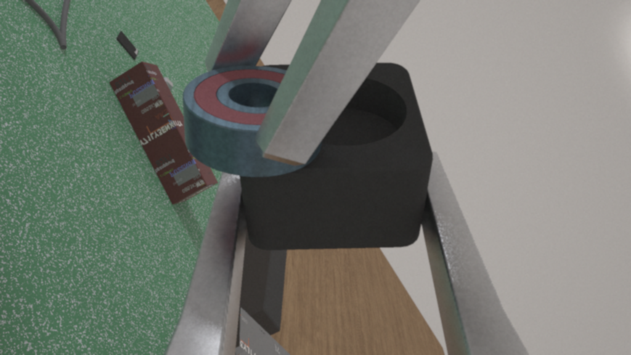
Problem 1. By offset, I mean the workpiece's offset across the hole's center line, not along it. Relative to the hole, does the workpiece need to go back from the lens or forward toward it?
Back from the lens, 15.9 mm.
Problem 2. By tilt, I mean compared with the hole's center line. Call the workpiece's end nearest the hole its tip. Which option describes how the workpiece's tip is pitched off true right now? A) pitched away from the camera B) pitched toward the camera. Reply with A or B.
B
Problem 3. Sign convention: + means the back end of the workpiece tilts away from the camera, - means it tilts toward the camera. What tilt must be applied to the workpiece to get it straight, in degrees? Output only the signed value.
-6
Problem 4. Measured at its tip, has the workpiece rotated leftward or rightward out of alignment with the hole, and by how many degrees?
Leftward, 6°
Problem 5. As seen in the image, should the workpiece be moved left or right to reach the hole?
Right
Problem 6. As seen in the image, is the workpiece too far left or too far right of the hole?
Too far left
